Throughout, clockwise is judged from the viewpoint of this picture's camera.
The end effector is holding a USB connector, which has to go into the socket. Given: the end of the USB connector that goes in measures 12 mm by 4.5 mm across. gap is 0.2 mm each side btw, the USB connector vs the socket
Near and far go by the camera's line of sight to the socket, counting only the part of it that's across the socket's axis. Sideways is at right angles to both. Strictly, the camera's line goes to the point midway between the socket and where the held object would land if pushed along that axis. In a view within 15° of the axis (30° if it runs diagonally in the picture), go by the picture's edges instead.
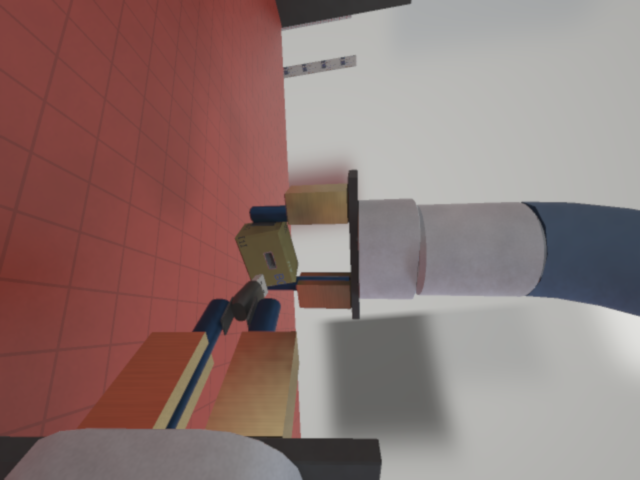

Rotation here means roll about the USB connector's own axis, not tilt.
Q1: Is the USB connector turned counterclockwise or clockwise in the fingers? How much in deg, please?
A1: Counterclockwise, 11°

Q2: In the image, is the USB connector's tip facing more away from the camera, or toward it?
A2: Away

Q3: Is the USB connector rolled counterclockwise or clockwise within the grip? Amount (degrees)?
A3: Counterclockwise, 11°
